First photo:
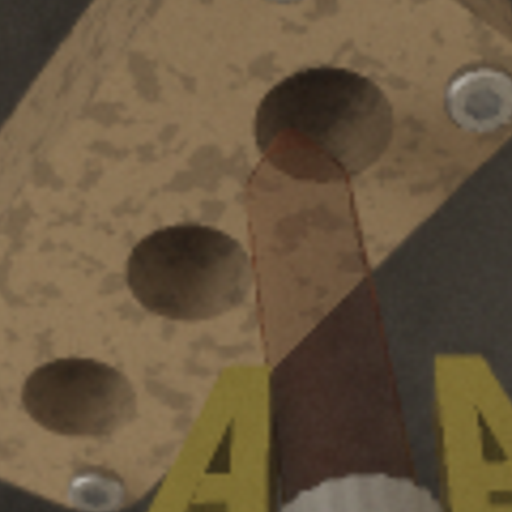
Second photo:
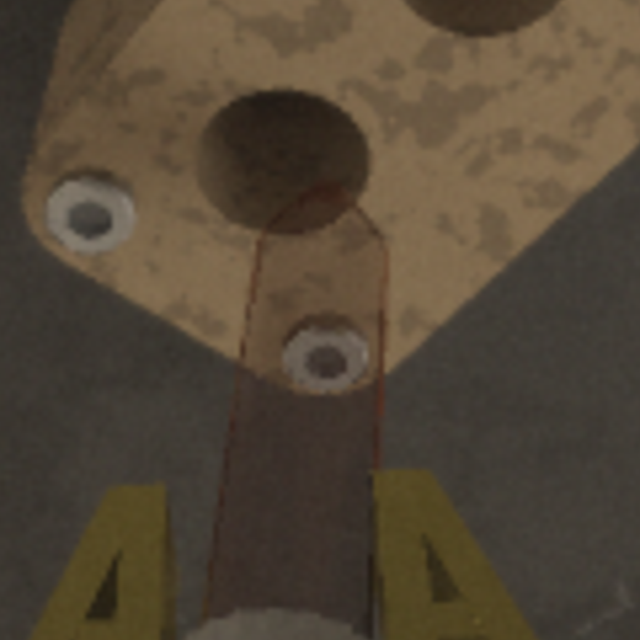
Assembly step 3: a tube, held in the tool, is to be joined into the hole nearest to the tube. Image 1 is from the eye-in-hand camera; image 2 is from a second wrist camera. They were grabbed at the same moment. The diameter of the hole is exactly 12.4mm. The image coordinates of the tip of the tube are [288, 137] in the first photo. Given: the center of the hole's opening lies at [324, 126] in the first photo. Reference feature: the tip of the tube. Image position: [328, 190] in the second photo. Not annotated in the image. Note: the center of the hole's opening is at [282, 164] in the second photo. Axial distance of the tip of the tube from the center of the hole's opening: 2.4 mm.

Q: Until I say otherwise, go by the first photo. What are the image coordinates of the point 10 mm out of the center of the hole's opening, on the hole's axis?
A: [330, 194]

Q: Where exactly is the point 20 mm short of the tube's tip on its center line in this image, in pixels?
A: [314, 289]

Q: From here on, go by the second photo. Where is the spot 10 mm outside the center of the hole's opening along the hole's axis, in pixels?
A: [280, 247]

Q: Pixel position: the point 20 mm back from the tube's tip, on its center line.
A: [310, 377]

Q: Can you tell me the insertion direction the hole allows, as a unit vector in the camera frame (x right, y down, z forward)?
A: [0.01, -0.72, 0.69]

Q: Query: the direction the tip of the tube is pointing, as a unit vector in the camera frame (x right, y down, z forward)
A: [0.07, -0.72, 0.69]

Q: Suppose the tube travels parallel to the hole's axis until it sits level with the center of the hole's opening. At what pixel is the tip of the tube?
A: [327, 171]

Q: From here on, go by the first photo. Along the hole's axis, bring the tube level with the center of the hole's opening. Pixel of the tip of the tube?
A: [288, 122]

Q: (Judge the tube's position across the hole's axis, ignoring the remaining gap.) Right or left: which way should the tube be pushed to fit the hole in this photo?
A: It should be pushed to the right.

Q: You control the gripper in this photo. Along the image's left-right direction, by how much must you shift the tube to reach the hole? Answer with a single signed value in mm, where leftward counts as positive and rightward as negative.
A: -3 mm

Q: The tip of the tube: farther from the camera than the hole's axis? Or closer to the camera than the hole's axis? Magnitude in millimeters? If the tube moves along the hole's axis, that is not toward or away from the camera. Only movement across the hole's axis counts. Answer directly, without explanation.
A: 1 mm closer

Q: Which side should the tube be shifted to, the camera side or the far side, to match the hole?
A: The far side, 1 mm.

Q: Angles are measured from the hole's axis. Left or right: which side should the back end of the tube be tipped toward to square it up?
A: Left

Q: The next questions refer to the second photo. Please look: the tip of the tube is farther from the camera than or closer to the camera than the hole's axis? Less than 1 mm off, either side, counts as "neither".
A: neither

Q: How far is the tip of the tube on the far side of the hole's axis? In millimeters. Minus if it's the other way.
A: 1

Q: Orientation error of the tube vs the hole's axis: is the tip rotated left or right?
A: Right

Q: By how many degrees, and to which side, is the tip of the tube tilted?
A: 4° to the right

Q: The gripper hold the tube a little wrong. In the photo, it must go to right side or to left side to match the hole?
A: Left side
